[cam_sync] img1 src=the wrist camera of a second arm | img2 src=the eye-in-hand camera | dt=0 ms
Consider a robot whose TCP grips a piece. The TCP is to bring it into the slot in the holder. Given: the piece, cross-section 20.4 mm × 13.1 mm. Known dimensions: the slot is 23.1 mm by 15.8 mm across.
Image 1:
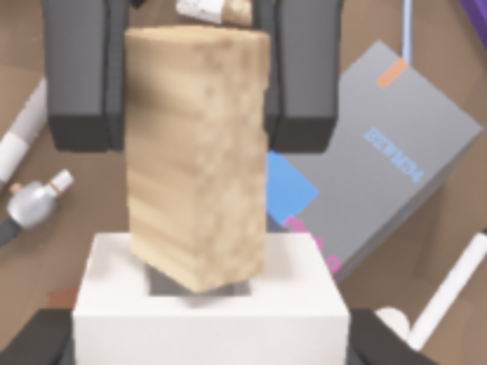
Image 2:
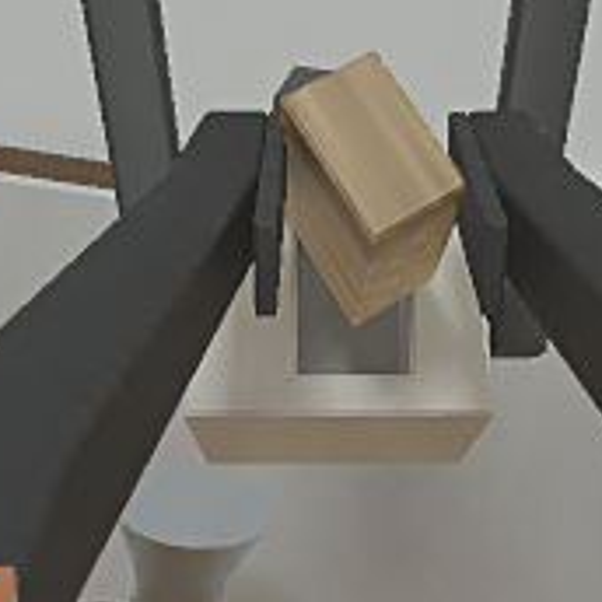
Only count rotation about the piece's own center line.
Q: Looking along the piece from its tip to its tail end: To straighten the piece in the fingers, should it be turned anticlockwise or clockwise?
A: anticlockwise
